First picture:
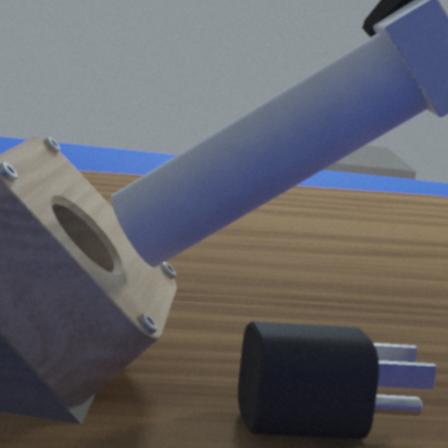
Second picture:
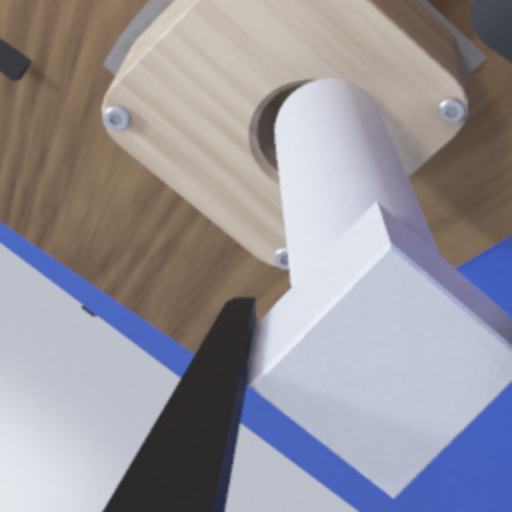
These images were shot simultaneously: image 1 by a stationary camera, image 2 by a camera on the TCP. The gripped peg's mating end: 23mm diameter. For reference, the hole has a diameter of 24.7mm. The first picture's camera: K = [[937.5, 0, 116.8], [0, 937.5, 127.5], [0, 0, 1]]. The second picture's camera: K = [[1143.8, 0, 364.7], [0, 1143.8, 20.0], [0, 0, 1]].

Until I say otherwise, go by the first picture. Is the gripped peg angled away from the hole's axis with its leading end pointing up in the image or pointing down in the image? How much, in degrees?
11° up

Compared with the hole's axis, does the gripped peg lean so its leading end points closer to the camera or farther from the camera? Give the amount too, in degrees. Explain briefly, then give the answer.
If it were straight, the gripped peg would be seen about 75° from end-on
It's seen about 76° from end-on
Its tail end leans 76 - 75 = 1° farther from the camera, so its leading end points closer to the camera
Answer: 1° closer

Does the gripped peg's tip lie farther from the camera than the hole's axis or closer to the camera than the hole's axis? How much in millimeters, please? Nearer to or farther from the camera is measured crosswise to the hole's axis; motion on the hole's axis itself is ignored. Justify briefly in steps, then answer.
The first picture: leading end at (134, 230), hole at (87, 234)
The second picture: leading end at (330, 131), hole at (312, 137)
Let g be the gap along the axis, d the offset away from the first picture's camera, and s the offset downward in the first picture
s ≈ 7.9 mm
In the first picture it looks 10.1 mm out along the axis: 0.96 g + 0.29 d = 10.1
In the second picture it looks 3.5 mm across the axis (right is positive): -0.77 d + 0.63 s = 3.5
Solving: g = 9.9 mm, d = 1.9 mm
Answer: 1.9 mm farther
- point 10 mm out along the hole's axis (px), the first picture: (113, 210)
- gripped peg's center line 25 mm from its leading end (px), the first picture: (212, 183)
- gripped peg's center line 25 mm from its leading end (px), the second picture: (341, 174)
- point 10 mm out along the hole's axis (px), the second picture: (309, 159)
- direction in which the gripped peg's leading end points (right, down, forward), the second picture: [-0.11, -0.23, 0.97]
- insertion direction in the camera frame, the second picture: [0.02, -0.36, 0.93]
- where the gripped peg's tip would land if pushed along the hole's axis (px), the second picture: (332, 110)
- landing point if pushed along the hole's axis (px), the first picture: (108, 254)
